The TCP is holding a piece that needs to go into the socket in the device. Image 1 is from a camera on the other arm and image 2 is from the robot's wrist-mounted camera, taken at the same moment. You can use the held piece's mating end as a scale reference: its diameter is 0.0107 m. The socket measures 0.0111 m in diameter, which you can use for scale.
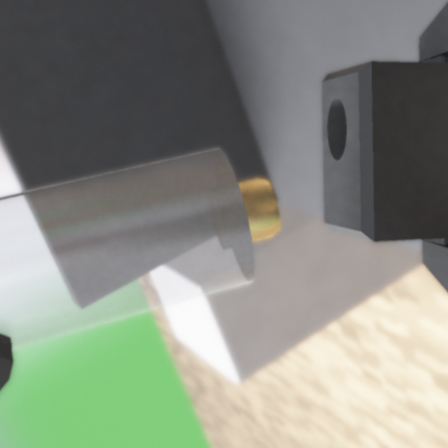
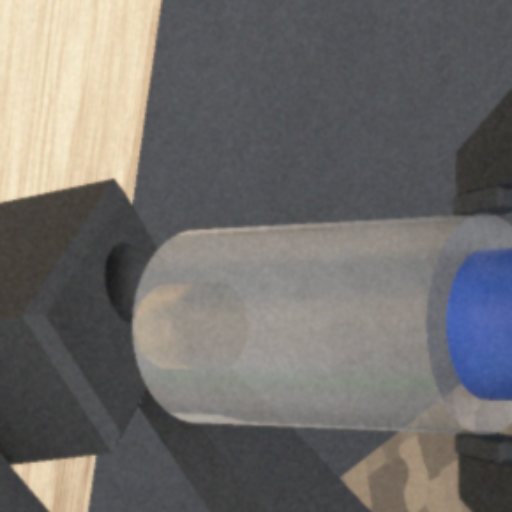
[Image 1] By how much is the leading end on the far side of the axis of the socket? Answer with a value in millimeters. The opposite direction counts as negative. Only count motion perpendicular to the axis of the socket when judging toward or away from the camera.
2
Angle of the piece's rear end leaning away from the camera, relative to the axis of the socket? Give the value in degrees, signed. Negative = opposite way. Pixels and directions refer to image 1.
1
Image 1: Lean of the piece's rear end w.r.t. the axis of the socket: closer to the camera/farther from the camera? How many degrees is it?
farther, 1°
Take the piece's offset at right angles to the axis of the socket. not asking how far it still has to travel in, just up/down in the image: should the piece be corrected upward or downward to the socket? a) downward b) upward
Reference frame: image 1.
b
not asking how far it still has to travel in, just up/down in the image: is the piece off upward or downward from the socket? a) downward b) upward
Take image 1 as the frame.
a
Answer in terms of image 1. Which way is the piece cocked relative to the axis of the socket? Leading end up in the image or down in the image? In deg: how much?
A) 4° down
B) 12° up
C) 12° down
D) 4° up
B
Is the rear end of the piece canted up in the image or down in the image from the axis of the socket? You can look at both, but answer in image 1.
down
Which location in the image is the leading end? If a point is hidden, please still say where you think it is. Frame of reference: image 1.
(271, 205)
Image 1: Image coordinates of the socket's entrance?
(336, 129)
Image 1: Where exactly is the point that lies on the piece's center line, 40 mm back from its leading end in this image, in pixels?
(32, 266)
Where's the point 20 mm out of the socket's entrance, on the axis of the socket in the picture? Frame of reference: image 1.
(224, 130)
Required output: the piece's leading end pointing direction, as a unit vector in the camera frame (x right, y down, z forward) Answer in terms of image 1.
[0.92, -0.22, 0.33]
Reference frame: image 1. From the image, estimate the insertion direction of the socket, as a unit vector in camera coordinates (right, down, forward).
[0.94, -0.01, 0.35]
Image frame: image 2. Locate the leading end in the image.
(160, 326)
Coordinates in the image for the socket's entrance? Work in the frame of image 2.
(129, 283)
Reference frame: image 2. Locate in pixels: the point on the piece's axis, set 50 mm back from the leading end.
(501, 324)
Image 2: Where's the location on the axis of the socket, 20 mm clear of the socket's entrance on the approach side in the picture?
(255, 261)
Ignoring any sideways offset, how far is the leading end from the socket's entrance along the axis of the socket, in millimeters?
12 mm
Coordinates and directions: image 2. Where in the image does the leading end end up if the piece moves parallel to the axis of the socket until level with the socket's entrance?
(85, 338)
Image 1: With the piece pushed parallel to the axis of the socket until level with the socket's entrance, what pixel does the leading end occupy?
(335, 203)
